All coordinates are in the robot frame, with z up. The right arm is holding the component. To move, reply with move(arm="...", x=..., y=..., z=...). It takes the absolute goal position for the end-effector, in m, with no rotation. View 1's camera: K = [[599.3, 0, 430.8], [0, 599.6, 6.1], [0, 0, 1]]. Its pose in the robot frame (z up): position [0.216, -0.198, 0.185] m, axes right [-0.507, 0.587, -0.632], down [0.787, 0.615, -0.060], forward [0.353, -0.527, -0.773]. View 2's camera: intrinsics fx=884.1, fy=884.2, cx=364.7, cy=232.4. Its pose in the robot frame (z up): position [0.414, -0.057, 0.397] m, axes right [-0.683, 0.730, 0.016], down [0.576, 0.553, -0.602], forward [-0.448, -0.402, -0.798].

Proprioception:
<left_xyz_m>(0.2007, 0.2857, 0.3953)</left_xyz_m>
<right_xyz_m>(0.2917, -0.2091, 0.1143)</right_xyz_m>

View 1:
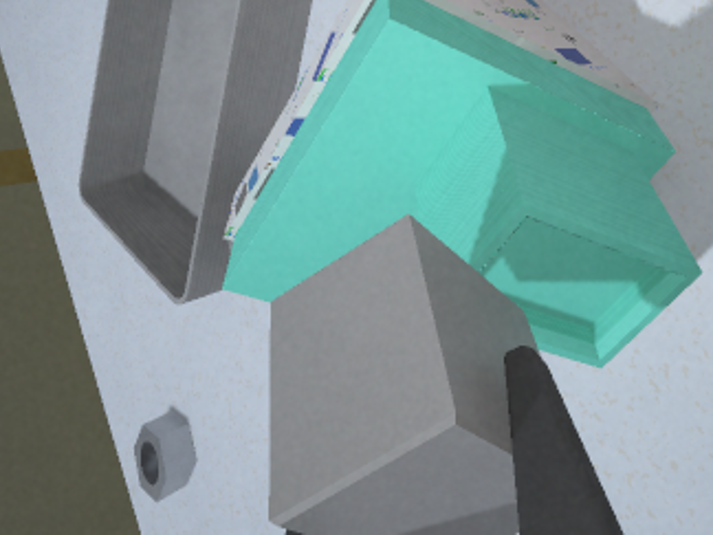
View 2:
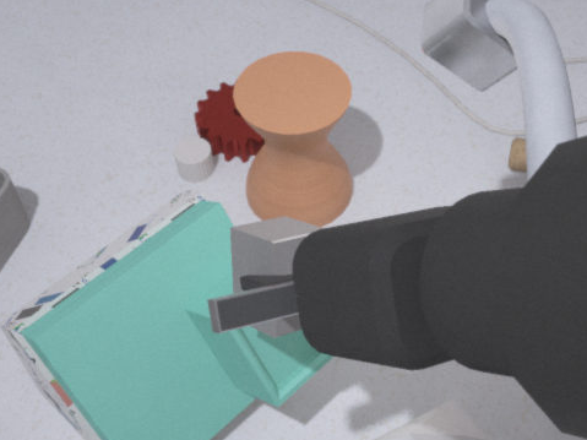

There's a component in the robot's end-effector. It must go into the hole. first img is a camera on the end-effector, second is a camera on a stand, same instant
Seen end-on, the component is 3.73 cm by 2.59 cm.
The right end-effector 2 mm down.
move(arm="right", x=0.2917, y=-0.2091, z=0.1123)
